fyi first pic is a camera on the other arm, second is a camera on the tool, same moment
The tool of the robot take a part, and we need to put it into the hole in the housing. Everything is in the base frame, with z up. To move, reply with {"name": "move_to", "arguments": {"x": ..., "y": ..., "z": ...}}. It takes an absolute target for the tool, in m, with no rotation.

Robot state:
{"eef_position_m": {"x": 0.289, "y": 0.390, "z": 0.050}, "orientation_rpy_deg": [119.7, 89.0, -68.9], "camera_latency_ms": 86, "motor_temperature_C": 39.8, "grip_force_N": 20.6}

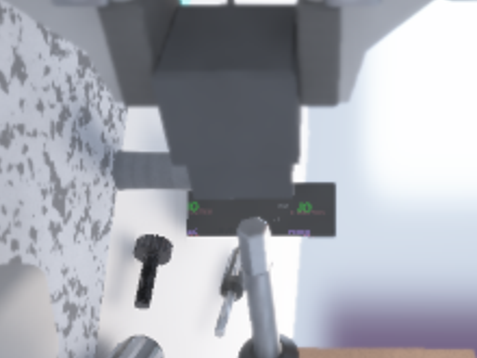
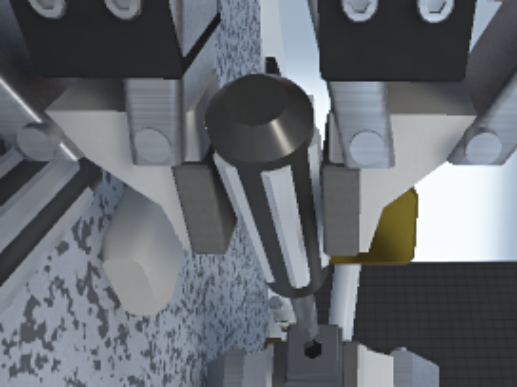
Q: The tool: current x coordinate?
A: 0.289
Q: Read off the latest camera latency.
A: 86 ms
